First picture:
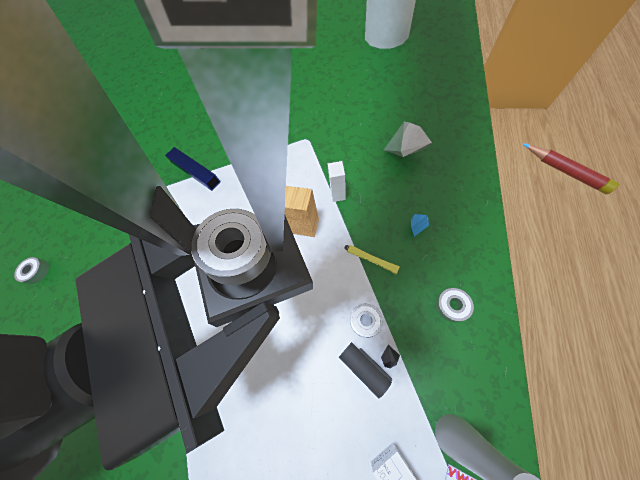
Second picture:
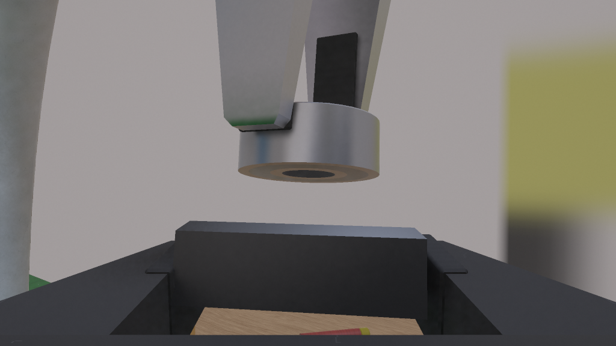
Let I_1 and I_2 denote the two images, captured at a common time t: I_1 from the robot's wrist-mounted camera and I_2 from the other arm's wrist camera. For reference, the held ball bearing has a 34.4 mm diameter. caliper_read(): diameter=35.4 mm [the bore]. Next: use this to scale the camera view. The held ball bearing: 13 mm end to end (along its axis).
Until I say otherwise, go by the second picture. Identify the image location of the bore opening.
[315, 225]
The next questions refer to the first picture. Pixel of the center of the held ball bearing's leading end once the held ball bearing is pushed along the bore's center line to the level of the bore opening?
[242, 260]
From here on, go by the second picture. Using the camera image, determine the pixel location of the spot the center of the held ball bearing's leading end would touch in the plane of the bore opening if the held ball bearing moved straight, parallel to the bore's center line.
[306, 225]
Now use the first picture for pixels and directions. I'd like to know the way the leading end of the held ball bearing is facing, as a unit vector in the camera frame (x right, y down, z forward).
[-0.03, 0.45, 0.89]
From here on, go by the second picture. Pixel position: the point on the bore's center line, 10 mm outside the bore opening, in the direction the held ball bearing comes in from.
[316, 184]
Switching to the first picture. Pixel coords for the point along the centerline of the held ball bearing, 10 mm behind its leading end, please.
[231, 243]
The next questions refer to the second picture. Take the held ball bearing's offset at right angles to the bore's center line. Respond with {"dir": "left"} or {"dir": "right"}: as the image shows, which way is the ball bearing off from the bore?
{"dir": "left"}
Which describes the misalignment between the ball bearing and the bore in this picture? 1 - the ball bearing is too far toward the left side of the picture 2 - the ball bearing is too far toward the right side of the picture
1
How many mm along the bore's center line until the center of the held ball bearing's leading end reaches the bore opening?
12.5 mm
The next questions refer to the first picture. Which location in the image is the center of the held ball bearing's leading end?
[236, 251]
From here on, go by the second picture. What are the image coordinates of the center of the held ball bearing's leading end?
[308, 174]
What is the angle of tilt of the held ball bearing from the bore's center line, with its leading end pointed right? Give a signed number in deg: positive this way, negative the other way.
0
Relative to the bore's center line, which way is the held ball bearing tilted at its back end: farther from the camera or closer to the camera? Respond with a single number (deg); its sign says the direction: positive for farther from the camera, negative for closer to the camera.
1
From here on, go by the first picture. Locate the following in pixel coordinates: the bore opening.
[242, 264]
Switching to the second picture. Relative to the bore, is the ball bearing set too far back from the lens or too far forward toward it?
Too far back from the lens, 0.9 mm.
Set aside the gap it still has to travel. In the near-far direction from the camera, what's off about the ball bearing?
It's too far from the camera.
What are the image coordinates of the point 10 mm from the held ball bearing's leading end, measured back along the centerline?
[309, 134]
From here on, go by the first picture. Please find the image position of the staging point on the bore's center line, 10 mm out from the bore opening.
[237, 257]
